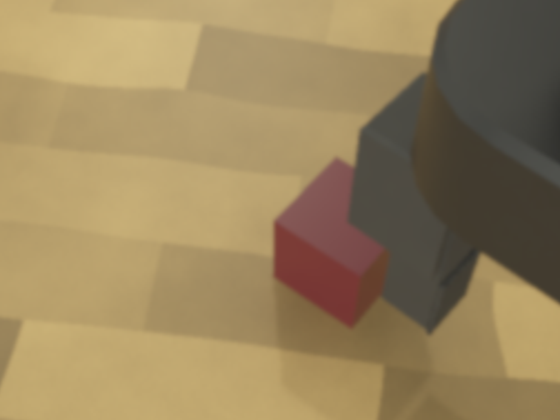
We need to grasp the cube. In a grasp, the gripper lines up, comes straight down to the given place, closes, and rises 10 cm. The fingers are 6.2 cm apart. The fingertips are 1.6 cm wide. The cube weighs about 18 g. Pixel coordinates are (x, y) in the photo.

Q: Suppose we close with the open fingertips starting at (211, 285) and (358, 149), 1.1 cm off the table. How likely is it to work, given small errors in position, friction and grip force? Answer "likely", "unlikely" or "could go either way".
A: could go either way
